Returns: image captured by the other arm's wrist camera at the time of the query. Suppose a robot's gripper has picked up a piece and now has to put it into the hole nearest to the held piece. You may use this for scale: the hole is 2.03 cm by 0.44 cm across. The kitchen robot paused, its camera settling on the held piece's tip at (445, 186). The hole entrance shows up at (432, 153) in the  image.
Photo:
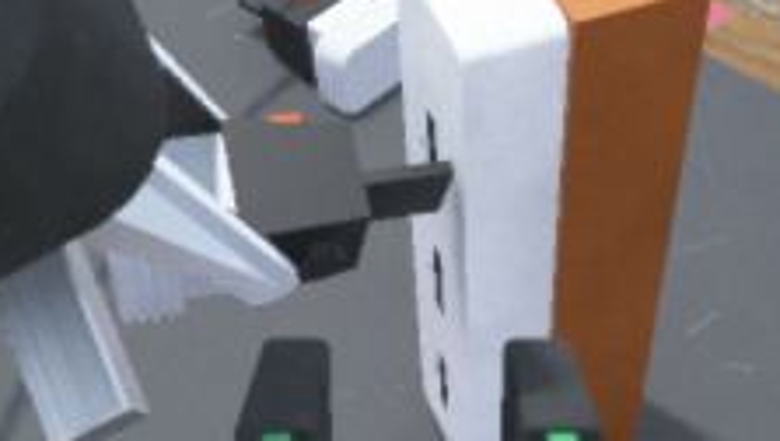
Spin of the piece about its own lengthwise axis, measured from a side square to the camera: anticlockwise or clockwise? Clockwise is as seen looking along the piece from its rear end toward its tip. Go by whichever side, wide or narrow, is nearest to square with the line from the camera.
Anticlockwise

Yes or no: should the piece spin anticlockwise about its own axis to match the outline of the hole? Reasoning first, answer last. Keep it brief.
Across its tip, its midline runs from (444, 180) to (446, 192)
Matched to the hole, that would run from (443, 182) to (447, 191)
So it's rolled about 23° clockwise
Final answer: Yes

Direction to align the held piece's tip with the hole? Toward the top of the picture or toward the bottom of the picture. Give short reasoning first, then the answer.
Tip at (445, 186), hole at (432, 153)
Gap along the axis ≈ 1.0 mm
Pushed straight in, it lands at (449, 185)
Its miss has a component of 35.0 px toward the bottom of the picture
Scale that way ≈ 4.68 px/mm
Offset = 35.0 / 4.68 = 7.5 mm
Final answer: Up

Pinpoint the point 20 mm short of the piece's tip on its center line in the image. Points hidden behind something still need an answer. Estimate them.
(355, 198)

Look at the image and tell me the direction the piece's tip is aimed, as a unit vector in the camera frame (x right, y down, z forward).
[0.97, -0.17, 0.19]

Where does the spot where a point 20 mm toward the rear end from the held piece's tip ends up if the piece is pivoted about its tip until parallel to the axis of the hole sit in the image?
(357, 211)
